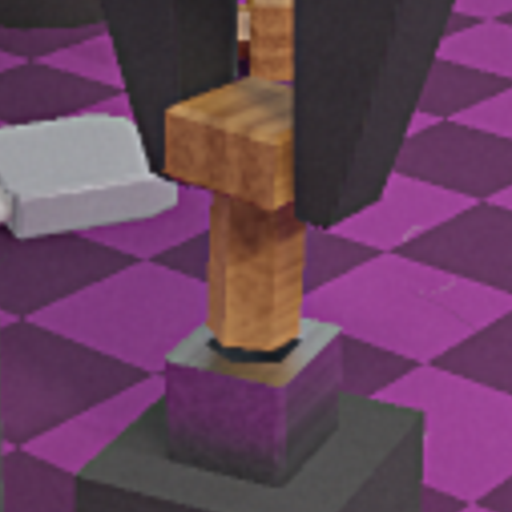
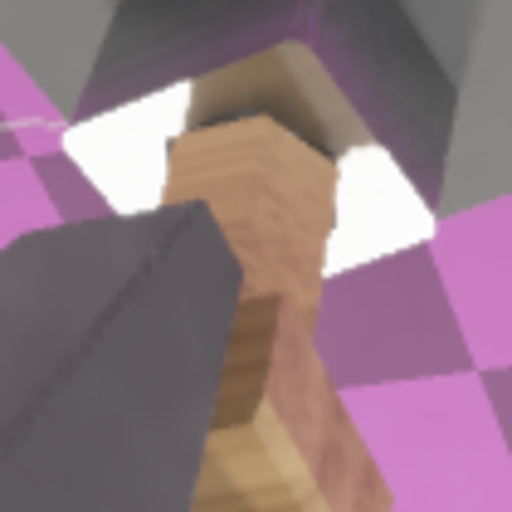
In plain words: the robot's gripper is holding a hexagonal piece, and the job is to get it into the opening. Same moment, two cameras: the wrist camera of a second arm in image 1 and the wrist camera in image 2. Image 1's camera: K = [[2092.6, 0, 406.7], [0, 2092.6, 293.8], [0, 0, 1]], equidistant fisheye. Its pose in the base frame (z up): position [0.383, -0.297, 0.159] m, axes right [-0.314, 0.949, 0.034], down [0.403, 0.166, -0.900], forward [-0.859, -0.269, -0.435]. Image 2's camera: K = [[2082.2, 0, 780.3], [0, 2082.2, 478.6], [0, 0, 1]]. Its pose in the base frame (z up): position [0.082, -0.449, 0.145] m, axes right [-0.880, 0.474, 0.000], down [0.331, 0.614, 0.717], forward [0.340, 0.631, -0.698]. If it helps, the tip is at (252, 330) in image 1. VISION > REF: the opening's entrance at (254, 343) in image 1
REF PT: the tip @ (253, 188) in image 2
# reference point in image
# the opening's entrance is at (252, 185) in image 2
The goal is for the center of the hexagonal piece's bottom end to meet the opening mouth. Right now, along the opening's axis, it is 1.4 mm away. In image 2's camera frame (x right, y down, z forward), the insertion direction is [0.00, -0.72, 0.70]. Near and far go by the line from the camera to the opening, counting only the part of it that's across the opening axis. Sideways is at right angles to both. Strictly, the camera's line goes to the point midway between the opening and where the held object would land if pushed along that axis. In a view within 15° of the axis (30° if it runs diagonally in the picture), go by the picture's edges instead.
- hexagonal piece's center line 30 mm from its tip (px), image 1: (262, 117)
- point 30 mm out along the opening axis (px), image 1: (254, 131)
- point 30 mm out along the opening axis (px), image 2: (160, 507)
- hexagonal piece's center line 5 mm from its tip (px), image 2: (243, 236)
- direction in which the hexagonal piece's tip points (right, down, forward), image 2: [-0.04, -0.72, 0.69]
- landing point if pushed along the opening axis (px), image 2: (257, 175)
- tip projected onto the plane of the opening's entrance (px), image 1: (252, 339)

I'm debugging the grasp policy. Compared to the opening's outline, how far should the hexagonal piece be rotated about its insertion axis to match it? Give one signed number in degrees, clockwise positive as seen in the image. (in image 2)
-11°

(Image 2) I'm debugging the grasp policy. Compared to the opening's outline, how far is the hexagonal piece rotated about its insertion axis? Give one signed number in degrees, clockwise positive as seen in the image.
11°

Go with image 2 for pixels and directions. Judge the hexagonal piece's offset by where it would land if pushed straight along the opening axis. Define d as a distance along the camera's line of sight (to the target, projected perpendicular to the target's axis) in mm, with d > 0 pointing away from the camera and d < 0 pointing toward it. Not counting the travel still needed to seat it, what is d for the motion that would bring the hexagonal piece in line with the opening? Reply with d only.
1

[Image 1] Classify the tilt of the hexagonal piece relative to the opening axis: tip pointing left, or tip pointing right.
left
